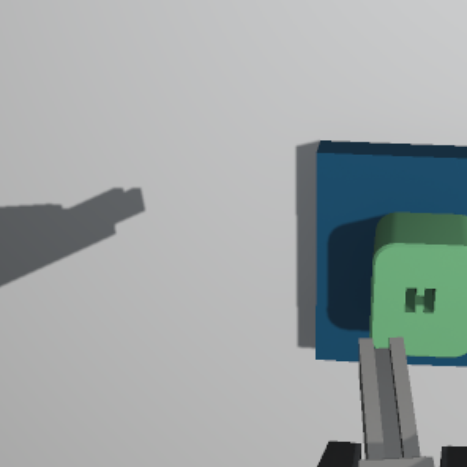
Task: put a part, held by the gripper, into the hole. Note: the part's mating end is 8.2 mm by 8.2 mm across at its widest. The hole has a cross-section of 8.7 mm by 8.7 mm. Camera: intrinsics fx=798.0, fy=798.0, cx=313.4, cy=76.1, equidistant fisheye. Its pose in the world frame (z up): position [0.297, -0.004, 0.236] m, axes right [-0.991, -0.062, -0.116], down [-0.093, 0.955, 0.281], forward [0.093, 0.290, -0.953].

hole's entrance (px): (419, 301)
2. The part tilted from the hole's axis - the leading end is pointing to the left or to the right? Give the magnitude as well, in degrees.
7° left
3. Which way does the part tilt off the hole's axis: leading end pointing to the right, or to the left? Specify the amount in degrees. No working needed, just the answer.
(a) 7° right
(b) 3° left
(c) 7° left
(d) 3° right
c
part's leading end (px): (380, 354)
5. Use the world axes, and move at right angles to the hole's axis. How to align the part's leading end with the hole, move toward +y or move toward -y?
+y
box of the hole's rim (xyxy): [404, 288, 435, 313]
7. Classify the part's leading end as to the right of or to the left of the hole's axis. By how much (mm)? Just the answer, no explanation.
9 mm left
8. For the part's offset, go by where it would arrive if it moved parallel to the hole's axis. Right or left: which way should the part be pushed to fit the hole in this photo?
It should be pushed to the right.
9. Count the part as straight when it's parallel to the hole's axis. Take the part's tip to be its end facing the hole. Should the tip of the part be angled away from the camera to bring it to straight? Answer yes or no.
yes
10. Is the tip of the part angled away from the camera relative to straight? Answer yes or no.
no
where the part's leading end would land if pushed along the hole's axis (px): (392, 179)
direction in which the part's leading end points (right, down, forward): [-0.01, -0.39, 0.92]
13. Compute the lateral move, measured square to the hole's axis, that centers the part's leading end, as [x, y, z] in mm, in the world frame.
[-12.2, 38.9, 0.0]
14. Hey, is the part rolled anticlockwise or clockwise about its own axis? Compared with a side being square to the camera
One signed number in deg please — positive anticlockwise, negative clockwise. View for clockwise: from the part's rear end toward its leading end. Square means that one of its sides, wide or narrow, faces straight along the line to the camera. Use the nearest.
-6
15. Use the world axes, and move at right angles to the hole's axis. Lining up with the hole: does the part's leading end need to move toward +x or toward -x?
-x
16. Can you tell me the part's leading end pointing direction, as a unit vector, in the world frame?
[0.13, -0.10, -0.99]
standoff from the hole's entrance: 82 mm
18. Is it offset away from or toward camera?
Toward
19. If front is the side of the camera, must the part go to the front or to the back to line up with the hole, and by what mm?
To the back, 40 mm.
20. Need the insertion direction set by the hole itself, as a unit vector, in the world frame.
[0.00, 0.00, -1.00]
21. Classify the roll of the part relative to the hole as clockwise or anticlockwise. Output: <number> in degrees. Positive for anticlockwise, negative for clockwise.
1
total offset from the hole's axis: 41 mm
